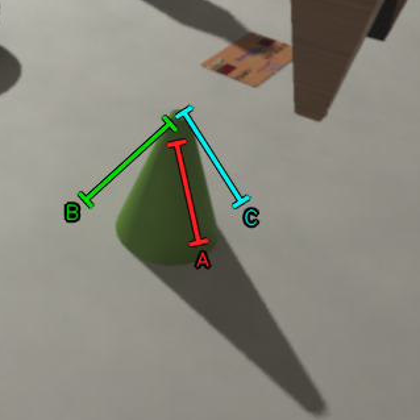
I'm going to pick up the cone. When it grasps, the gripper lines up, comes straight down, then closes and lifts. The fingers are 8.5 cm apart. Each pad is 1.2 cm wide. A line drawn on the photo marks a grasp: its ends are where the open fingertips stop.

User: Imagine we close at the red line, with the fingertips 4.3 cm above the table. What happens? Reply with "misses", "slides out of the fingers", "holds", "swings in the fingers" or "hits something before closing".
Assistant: holds
